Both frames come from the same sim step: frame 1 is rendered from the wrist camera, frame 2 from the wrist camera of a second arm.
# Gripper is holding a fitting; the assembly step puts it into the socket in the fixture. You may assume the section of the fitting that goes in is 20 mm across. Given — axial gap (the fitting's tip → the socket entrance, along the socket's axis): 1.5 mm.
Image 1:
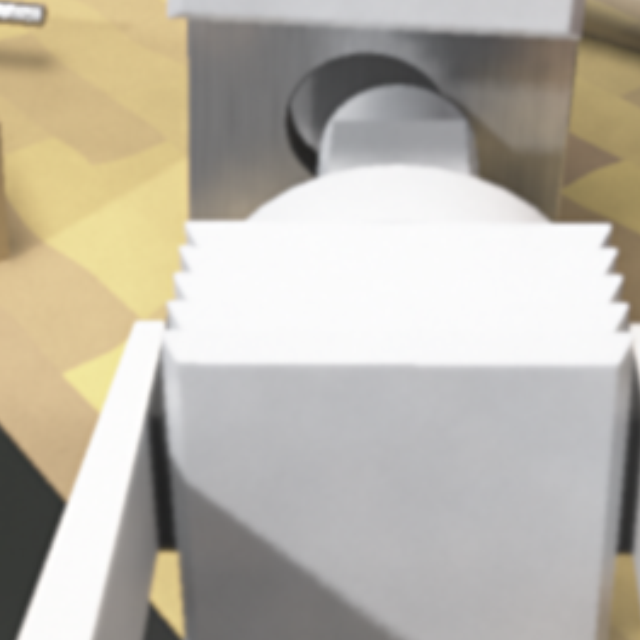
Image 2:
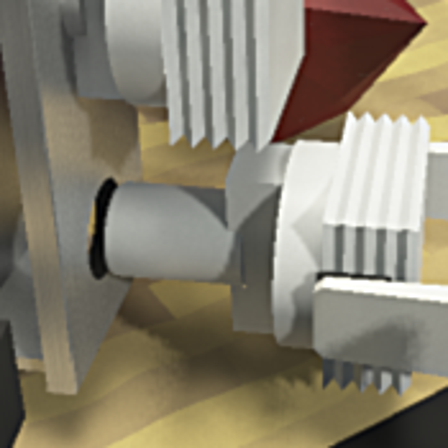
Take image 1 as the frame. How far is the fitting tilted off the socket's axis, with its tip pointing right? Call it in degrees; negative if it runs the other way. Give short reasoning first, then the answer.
Tip at [398, 149]
50 mm back along its center line: [397, 423]
If it were straight, that would be at [397, 423]
The difference has a component of 0.0 px left
At about 10.19 px/mm, that's 0.0 / 10.19 = 0.0 mm
Its rear end leans asin(0.0 / 50) = 0° that way
Answer: 0
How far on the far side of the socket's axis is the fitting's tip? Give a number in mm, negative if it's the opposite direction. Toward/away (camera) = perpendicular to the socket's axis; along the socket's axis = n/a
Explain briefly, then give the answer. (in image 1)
Image 1: tip at [398, 149], socket at [367, 125]
Image 2: tip at [119, 227], socket at [105, 228]
Let g be the gap along the axis, d the offset away from image 1's camera, and s the offset to the right in image 1
s ≈ 4.1 mm
In image 1 it looks 3.0 mm out along the axis: 0.52 g + 0.86 d - 0.02 s = 3.0
In image 2 it looks 2.9 mm out along the axis: 0.95 g + 0.19 d + 0.24 s = 2.9
Solving: g = 1.5 mm, d = 2.7 mm
Answer: 2.7
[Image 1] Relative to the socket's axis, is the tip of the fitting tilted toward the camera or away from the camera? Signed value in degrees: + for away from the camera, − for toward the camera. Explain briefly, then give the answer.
If it were straight, the fitting would be seen about 32° from end-on
It's seen about 32° from end-on
Its rear end leans 32 - 32 = 0°
Answer: 0
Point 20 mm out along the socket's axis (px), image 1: [363, 214]
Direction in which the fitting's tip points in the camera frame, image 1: [0.00, -0.41, 0.91]
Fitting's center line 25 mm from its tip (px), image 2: [235, 236]
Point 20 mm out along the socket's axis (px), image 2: [199, 235]
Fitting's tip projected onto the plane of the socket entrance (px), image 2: [112, 226]
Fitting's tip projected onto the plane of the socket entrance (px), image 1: [398, 143]
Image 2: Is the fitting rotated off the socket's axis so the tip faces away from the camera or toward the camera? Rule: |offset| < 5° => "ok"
ok
